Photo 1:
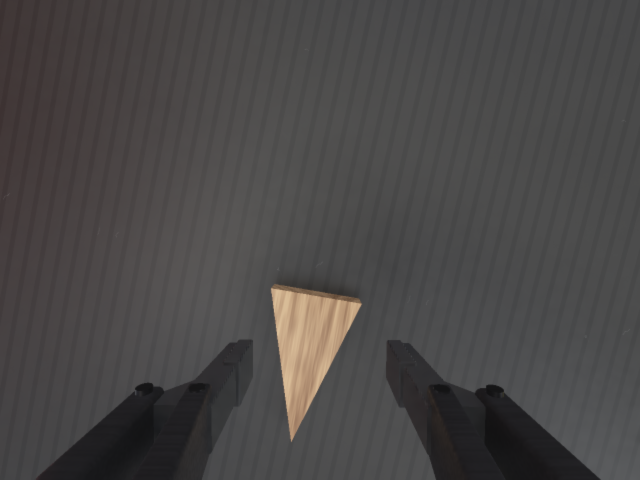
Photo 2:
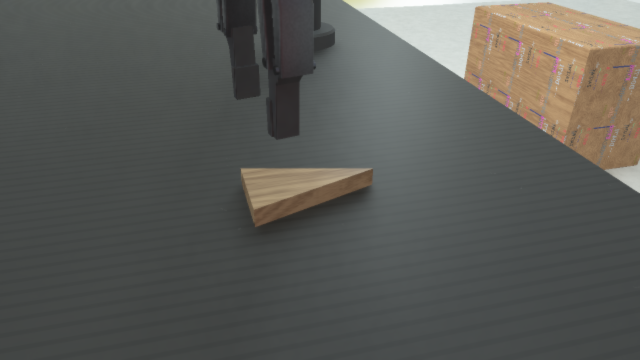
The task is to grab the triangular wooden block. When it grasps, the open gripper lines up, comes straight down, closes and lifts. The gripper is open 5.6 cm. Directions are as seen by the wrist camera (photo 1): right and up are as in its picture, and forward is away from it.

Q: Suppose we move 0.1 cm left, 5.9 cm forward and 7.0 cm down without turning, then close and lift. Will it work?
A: Yes.

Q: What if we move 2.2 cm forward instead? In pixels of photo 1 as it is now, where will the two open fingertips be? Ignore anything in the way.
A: [263, 341] and [376, 341]

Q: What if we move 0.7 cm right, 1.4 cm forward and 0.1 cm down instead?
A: [274, 348] and [394, 349]

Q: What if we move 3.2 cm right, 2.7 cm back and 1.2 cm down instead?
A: [332, 426] and [499, 427]

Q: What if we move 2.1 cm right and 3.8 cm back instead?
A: [294, 407] and [482, 408]
